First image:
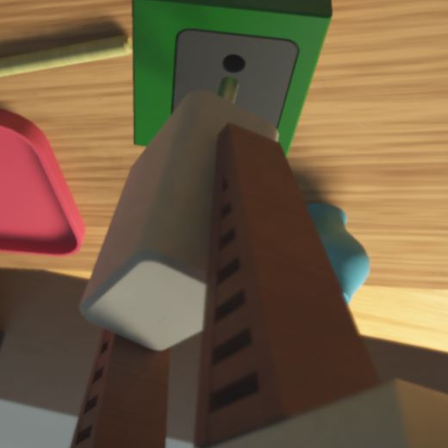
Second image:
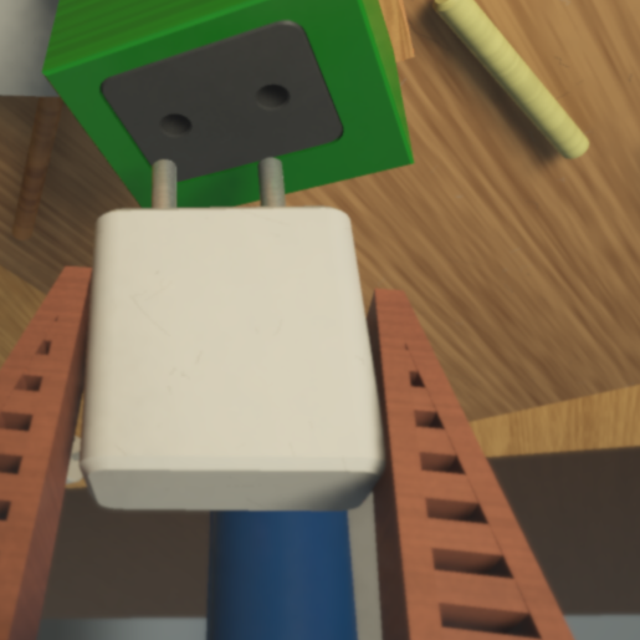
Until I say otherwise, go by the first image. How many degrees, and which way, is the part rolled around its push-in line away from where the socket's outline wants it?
23.3° clockwise.
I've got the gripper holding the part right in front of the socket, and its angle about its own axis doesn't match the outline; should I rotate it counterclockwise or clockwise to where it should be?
Rotate it 23.3° counterclockwise.
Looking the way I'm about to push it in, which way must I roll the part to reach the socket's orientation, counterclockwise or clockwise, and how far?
Counterclockwise, 23.3°.
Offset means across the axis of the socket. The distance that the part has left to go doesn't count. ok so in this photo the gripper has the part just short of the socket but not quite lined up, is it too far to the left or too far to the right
too far to the left
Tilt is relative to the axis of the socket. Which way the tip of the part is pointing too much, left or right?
It points too much to the right.
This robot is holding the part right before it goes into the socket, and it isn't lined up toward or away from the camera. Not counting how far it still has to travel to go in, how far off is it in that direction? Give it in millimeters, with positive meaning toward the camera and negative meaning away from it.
+2.7 mm
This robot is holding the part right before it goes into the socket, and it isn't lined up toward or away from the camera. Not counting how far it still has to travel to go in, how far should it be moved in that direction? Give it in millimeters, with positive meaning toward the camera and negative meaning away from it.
-2.7 mm
